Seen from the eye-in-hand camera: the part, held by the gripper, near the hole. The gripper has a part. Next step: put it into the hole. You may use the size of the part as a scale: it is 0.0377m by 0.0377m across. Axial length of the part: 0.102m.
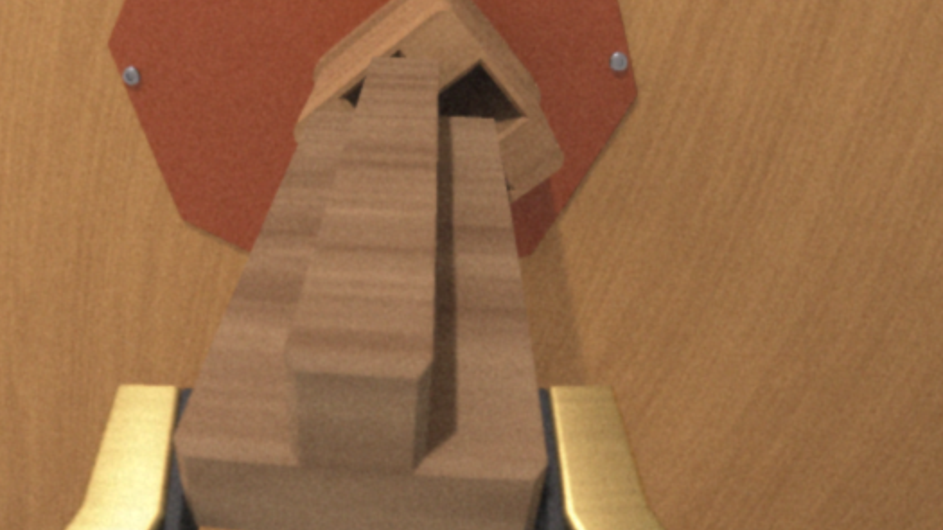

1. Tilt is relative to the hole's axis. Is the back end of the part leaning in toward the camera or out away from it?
away

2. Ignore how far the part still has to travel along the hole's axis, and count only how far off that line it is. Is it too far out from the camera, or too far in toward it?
Too far in toward the camera, 2 mm.

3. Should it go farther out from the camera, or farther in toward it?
Farther out from the camera, 2 mm.

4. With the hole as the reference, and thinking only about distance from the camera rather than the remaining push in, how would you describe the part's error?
Closer to the camera than the target

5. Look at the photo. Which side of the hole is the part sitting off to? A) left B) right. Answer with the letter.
A

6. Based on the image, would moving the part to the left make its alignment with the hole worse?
Yes

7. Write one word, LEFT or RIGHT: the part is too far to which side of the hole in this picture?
LEFT
